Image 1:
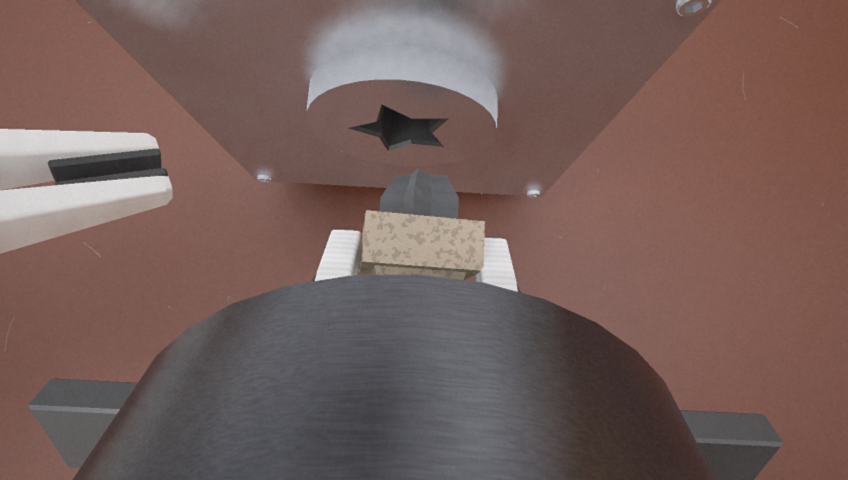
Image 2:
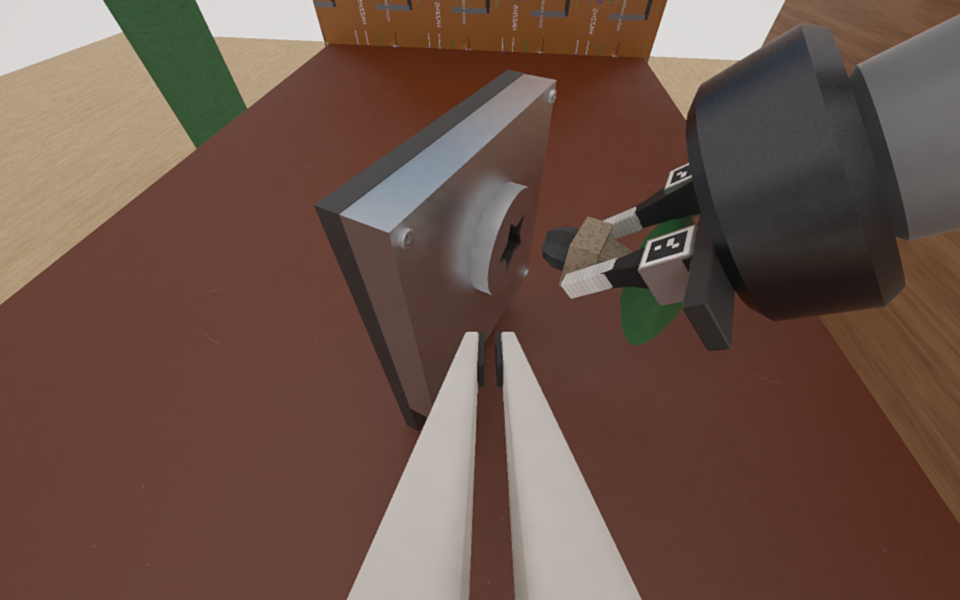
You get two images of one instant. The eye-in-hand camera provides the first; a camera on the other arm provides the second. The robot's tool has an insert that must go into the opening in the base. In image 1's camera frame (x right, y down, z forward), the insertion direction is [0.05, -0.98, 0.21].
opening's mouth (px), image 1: (402, 131)
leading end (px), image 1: (422, 178)
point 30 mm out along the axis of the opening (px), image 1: (395, 230)
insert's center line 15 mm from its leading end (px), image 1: (419, 230)
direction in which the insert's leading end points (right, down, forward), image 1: [0.05, -0.97, 0.22]
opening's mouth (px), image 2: (512, 243)
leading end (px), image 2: (546, 241)
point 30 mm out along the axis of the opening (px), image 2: (570, 263)
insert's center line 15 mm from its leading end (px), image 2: (575, 251)
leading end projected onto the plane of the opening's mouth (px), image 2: (518, 232)
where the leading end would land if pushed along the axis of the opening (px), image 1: (424, 129)

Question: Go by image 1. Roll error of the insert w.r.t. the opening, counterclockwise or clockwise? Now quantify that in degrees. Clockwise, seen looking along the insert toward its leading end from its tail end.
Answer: 8° clockwise

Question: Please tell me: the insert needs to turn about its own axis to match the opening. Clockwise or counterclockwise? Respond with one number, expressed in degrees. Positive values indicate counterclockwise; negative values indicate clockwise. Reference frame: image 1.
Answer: +8

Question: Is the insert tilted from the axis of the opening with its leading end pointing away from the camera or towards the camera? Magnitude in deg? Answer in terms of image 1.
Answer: 0°

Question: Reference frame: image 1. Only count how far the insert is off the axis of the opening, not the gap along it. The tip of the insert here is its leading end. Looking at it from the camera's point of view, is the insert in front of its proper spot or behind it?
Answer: front

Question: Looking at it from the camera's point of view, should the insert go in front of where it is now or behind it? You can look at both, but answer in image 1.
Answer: behind
